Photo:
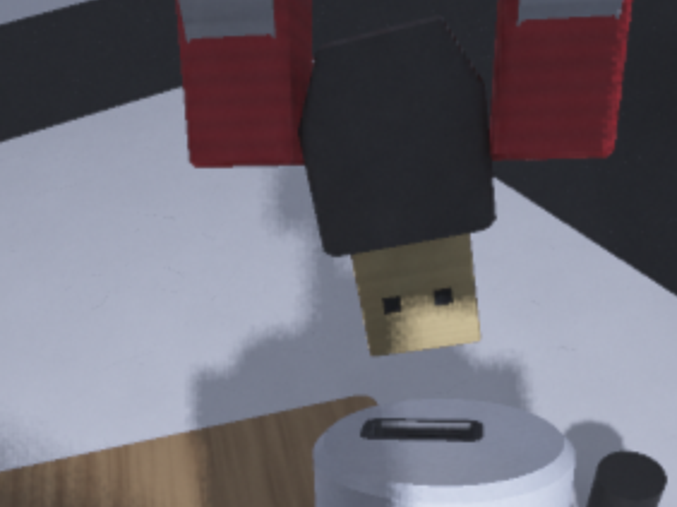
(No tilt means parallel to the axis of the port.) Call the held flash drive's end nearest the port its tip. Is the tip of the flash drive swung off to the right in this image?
Yes.
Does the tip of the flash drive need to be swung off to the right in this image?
No.
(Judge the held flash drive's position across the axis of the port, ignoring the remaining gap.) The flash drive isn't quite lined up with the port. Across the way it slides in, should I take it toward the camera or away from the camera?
away
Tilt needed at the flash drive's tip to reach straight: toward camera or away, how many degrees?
Toward, 11°
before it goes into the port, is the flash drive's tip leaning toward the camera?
no
